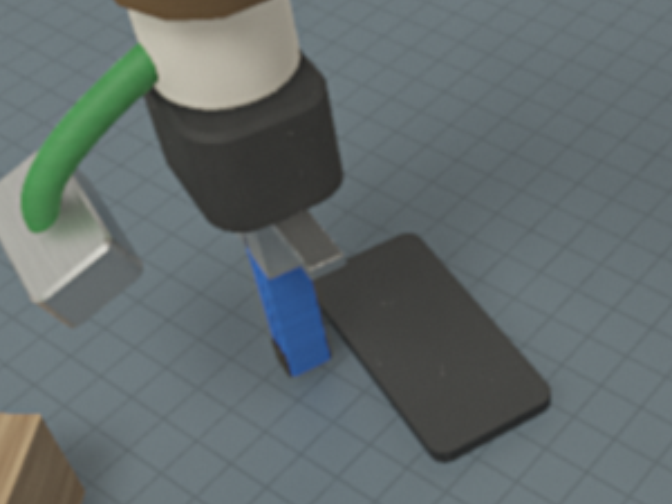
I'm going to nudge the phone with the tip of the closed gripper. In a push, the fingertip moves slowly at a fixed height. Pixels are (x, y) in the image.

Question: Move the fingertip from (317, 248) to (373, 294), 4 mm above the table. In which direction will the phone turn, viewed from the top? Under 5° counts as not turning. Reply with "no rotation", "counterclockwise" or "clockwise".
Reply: no rotation
